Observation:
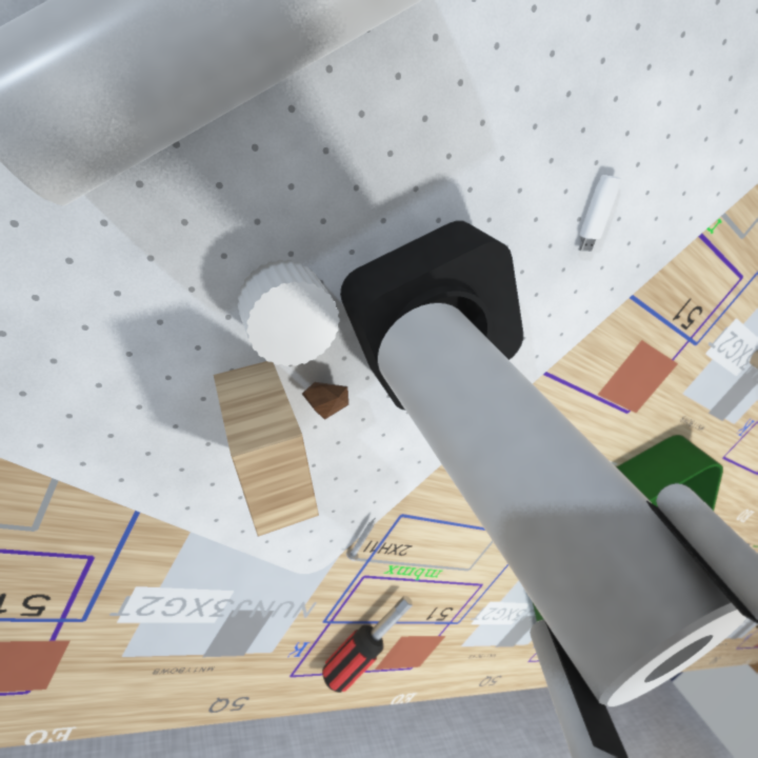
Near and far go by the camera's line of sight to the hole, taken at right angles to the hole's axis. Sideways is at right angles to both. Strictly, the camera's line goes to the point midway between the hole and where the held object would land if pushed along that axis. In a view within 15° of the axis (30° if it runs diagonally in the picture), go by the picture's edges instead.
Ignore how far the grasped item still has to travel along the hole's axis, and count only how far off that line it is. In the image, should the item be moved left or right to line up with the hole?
Right
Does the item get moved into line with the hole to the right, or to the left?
right
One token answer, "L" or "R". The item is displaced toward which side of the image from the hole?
L
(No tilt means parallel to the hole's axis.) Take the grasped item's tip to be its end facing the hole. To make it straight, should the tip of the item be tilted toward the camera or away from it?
The tip should be tilted 5° away from the camera.
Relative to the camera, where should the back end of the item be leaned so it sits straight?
Toward the camera
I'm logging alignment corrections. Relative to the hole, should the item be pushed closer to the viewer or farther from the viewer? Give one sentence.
It should be pushed farther from the viewer.
